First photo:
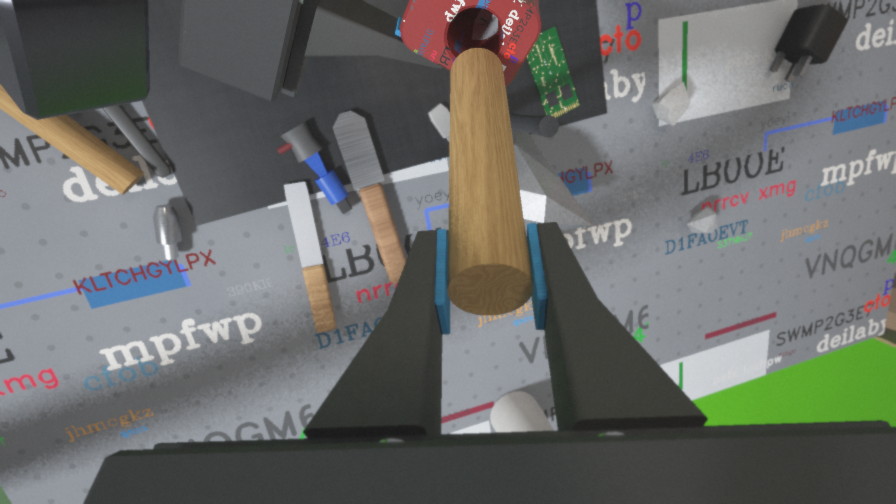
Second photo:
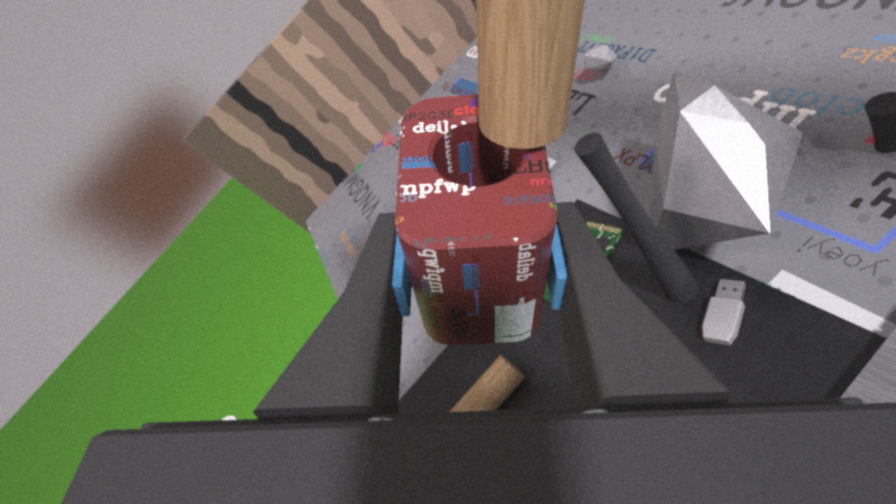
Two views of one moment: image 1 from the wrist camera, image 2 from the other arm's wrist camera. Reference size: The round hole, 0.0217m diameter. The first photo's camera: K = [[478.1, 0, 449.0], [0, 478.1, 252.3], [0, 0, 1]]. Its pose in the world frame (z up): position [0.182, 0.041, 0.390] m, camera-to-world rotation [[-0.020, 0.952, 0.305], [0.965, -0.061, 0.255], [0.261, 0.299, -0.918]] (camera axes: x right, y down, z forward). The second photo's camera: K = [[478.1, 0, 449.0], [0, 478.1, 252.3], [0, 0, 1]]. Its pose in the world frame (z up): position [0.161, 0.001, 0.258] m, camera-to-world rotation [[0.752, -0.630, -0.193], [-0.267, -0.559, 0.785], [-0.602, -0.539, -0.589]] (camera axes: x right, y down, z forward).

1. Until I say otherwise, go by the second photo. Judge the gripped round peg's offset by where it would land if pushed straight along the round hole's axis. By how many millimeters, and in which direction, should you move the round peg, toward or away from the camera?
8 mm toward the camera

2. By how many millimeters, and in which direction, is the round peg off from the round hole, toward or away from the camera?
8 mm away from the camera

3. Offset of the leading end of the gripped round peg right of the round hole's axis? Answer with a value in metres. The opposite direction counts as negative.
+0.011

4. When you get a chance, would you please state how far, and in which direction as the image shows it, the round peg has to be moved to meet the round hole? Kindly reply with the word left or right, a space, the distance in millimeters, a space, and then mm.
left 11 mm

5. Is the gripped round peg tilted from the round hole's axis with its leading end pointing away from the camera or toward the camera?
Toward
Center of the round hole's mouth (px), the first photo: (474, 38)
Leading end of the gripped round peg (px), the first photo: (476, 73)
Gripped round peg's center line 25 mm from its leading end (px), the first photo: (478, 107)
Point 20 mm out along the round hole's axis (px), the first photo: (471, 60)
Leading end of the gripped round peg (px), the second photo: (522, 121)
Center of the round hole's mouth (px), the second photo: (477, 149)
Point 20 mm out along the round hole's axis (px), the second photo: (474, 75)
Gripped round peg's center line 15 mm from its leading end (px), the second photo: (526, 62)
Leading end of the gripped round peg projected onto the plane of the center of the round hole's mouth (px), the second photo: (522, 126)
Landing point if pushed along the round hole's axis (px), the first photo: (477, 72)

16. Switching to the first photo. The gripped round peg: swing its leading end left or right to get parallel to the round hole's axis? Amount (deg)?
5° right

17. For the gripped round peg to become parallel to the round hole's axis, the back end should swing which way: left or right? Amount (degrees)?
5° left

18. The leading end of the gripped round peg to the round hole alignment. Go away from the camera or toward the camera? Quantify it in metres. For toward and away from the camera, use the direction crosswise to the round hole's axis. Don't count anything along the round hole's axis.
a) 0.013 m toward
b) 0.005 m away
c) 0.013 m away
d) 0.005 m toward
a

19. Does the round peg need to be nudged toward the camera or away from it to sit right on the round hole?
Toward it
